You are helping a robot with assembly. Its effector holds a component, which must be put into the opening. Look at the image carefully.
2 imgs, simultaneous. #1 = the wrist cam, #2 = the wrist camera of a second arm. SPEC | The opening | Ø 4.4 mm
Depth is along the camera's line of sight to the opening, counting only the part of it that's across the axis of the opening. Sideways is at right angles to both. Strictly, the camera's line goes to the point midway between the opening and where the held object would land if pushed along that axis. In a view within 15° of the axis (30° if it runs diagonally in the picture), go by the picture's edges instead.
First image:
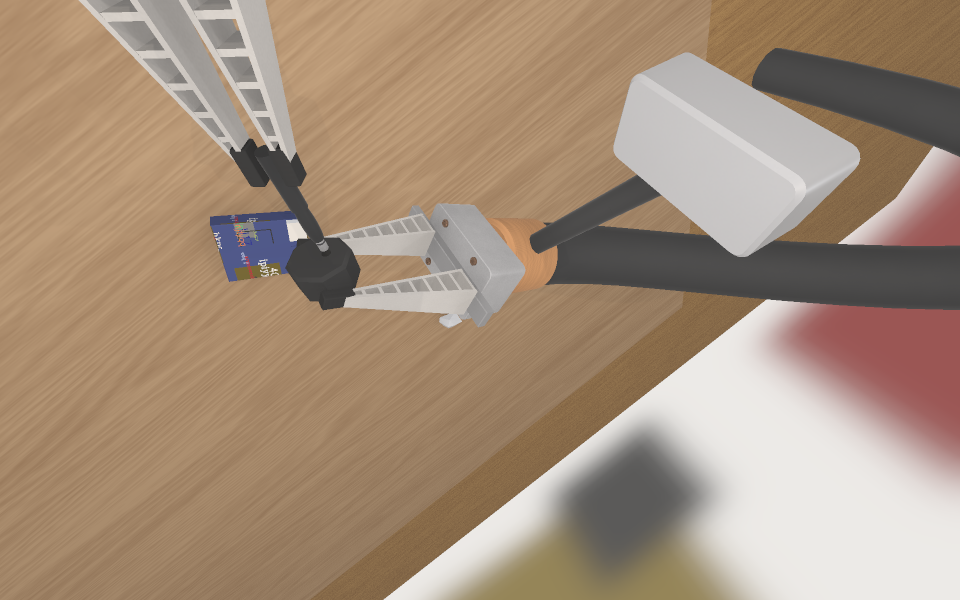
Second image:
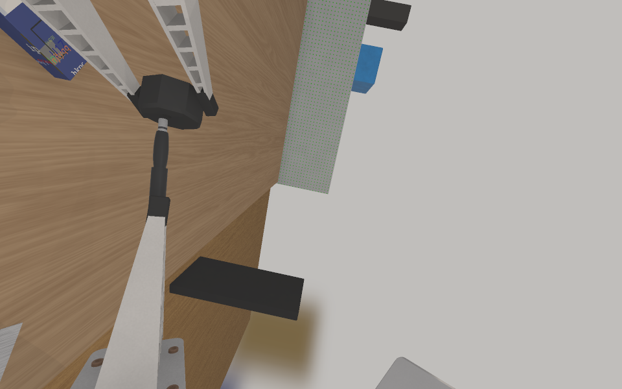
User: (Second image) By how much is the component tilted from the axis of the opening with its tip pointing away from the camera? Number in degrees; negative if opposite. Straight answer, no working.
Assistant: -0.3
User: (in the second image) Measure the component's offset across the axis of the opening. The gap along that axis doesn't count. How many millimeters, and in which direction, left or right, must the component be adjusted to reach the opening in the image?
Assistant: 1.1 mm, right
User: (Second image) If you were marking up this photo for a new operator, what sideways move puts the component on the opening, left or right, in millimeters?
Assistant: Right, 1.1 mm
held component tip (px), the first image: (324, 248)
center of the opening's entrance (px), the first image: (326, 253)
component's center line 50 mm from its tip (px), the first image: (266, 154)
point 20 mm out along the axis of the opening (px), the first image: (308, 220)
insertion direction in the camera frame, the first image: [0.02, 0.59, 0.81]
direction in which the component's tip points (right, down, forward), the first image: [0.03, 0.53, 0.85]
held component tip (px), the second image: (163, 119)
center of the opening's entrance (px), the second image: (166, 116)
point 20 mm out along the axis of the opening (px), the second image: (160, 153)
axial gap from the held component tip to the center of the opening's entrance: 2.0 mm
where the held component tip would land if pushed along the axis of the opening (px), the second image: (163, 115)
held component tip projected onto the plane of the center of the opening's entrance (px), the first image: (325, 251)
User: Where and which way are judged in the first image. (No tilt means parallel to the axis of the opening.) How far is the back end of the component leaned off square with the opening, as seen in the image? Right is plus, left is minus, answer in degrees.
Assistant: -2.8°
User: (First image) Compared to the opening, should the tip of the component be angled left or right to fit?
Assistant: Left.
